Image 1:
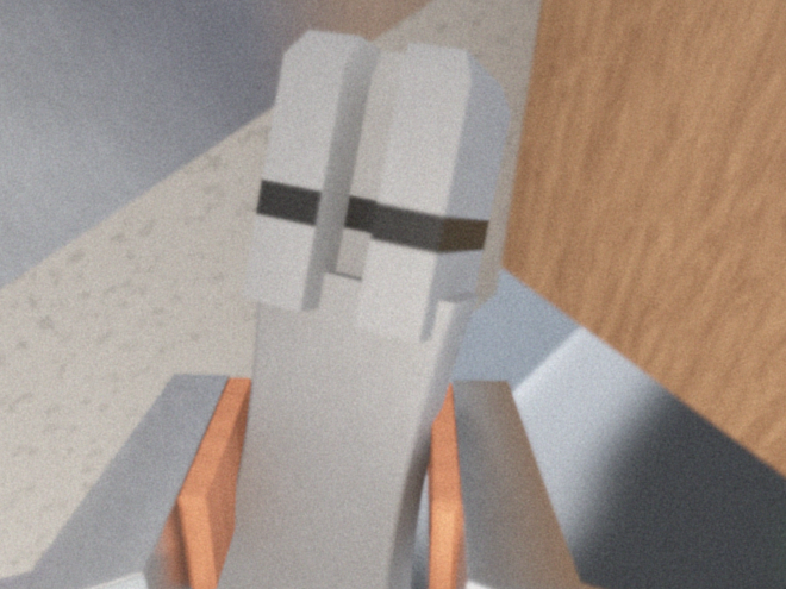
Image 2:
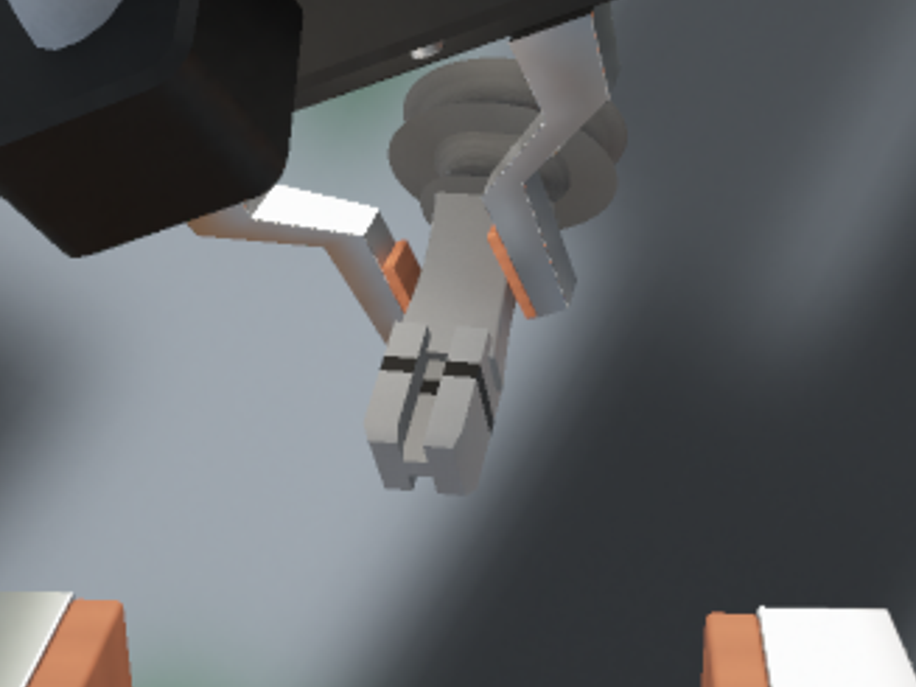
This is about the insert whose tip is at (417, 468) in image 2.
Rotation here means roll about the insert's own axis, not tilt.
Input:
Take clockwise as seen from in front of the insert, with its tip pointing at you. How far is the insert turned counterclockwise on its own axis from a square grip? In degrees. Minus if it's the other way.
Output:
-18.9
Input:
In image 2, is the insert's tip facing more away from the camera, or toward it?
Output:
toward
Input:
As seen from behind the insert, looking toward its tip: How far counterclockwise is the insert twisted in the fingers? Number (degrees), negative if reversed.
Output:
18.9
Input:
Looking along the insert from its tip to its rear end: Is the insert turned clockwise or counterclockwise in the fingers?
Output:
clockwise
